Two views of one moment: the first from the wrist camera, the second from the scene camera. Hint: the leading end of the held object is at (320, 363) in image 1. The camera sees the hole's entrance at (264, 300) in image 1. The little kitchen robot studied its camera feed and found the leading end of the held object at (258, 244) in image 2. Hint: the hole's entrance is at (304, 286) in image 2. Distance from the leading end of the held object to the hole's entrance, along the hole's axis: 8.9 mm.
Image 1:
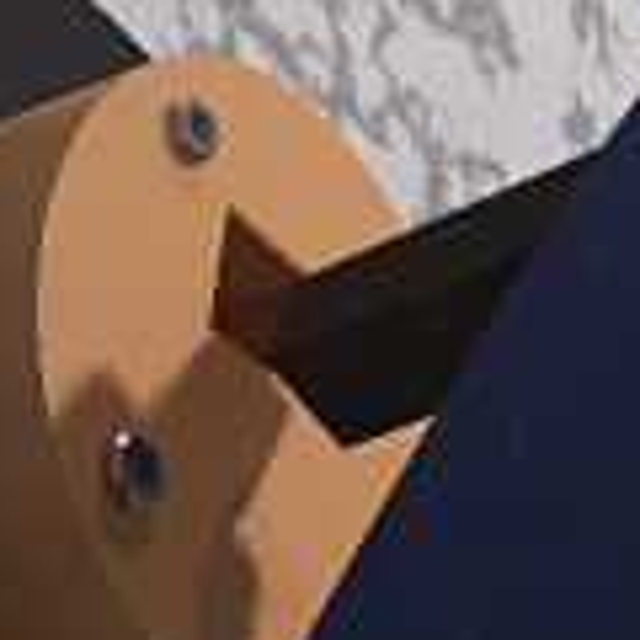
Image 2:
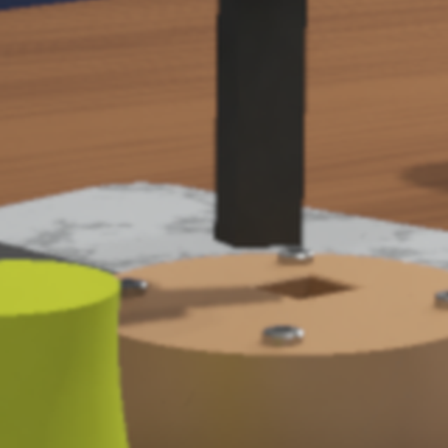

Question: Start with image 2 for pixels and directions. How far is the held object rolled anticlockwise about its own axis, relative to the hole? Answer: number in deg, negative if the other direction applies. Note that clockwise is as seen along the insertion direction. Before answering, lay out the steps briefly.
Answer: Across its tip, its midline runs from (224, 245) to (291, 243)
Matched to the hole, that would run from (230, 246) to (285, 241)
So it's rolled about 20° clockwise
So: -20
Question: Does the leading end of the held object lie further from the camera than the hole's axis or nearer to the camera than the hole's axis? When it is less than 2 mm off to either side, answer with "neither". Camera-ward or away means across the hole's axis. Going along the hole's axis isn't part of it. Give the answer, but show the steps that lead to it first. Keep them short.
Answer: Image 2: tip at (258, 244), hole at (304, 286)
Image 1: tip at (320, 363), hole at (264, 300)
Let g be the gap along the axis, d the offset away from image 2's camera, and s the offset to the right in image 2
s ≈ -8.2 mm
In image 2 it looks 7.3 mm out along the axis: 0.97 g + 0.24 d = 7.3
In image 1 it looks 7.3 mm across the axis (down is positive): -0.98 d - 0.19 s = 7.3
Solving: g = 9.0 mm, d = -5.9 mm
So: Nearer
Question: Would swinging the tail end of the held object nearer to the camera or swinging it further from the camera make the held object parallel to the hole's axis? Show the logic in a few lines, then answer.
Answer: If it were straight, the held object would be seen about 77° from end-on
It's seen about 83° from end-on
Its tail end leans 83 - 77 = 6° further from the camera, so its tip points nearer to the camera
So: Nearer
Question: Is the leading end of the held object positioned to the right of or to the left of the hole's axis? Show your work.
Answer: Tip at (258, 244), hole at (304, 286)
Gap along the axis ≈ 8.9 mm
Pushed straight in, it lands at (258, 294)
Its miss has a component of 46.7 px to the left
Scale that way ≈ 5.73 px/mm
Offset = 46.7 / 5.73 = 8.2 mm
So: Left
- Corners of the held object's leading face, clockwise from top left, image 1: (299, 278), (371, 367), (342, 450), (263, 359)
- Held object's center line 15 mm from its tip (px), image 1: (442, 313)
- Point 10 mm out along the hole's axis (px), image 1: (341, 277)
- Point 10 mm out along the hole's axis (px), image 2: (305, 230)
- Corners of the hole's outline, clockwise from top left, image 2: (248, 284), (309, 273), (360, 287), (299, 299)
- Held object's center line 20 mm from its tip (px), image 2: (259, 128)
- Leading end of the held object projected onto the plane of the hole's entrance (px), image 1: (249, 383)
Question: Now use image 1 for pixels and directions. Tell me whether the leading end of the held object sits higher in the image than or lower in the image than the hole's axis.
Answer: Lower
